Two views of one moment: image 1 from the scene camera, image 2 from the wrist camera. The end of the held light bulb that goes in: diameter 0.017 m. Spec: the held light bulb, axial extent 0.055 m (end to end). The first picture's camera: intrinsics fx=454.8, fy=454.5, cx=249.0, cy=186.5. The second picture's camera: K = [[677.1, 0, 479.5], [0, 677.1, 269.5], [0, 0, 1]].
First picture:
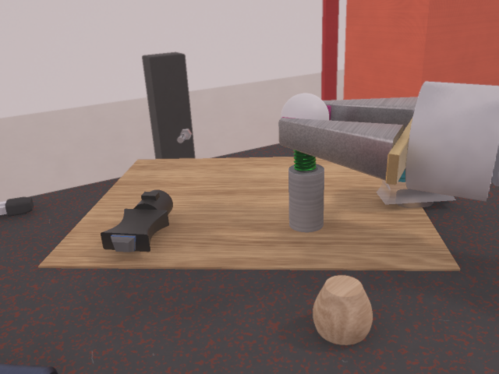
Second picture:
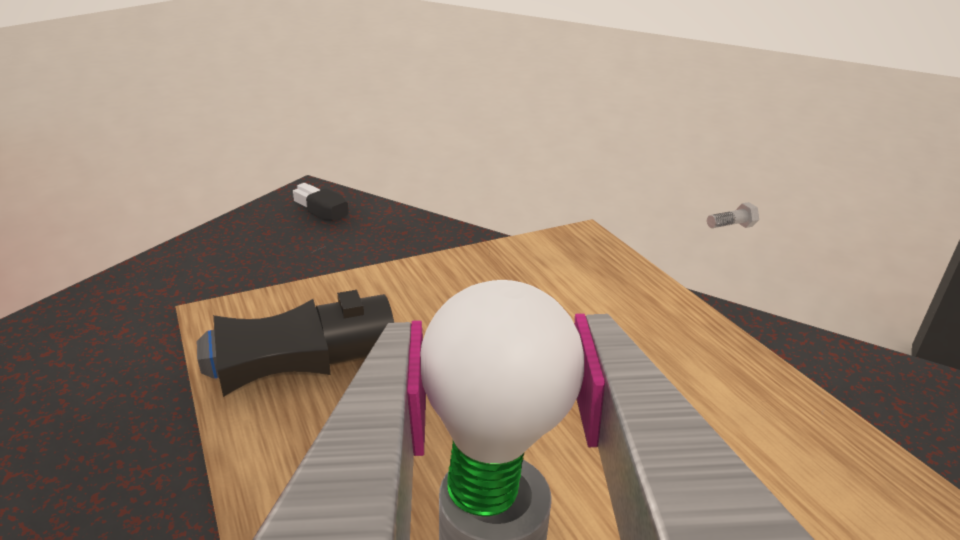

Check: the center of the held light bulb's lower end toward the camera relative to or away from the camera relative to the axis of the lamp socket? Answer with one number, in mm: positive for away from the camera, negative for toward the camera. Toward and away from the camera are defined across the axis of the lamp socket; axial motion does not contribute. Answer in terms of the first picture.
-3
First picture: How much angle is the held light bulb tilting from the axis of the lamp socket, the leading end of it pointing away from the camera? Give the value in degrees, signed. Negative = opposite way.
-5
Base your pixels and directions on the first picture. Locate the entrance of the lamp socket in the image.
[306, 168]
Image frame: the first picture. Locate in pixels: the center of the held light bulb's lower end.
[304, 168]
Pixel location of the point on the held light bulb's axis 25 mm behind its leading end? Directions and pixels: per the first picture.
[304, 134]
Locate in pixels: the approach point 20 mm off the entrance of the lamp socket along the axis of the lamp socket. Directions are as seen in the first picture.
[306, 142]
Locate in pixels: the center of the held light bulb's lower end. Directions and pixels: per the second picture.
[481, 490]
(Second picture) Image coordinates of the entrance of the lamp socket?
[495, 493]
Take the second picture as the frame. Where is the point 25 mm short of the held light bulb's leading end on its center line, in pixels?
[494, 408]
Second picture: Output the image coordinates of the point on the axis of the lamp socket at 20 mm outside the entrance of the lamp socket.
[499, 431]
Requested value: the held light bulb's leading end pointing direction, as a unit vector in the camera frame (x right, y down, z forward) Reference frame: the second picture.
[-0.11, 0.87, 0.48]
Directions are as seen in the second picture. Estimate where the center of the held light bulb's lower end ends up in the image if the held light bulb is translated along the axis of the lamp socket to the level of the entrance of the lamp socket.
[481, 494]
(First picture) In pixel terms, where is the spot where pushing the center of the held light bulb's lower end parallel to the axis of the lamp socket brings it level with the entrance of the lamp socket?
[304, 170]
